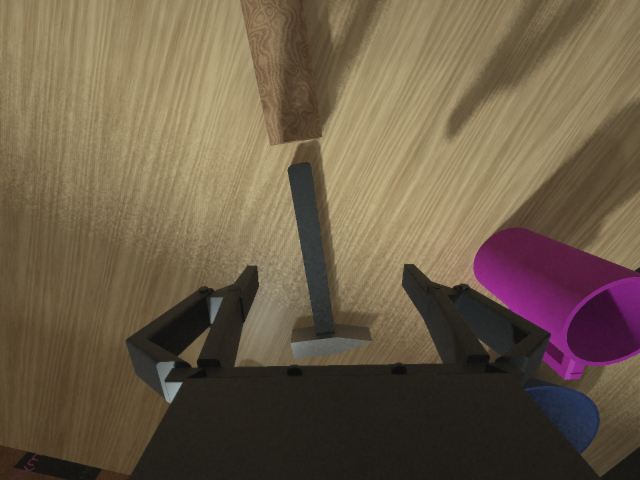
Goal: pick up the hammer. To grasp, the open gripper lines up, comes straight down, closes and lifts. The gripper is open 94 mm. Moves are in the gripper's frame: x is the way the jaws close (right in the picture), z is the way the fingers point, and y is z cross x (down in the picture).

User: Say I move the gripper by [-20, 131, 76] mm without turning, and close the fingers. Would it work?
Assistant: No

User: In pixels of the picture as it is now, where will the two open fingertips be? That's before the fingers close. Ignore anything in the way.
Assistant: [264, 350] and [349, 348]

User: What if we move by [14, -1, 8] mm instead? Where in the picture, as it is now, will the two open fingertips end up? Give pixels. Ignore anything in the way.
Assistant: [281, 269] and [419, 268]

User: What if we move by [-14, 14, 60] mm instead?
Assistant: [258, 258] and [364, 257]

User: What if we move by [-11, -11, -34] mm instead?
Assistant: [221, 289] and [405, 287]

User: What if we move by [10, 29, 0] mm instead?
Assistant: [276, 313] and [412, 311]
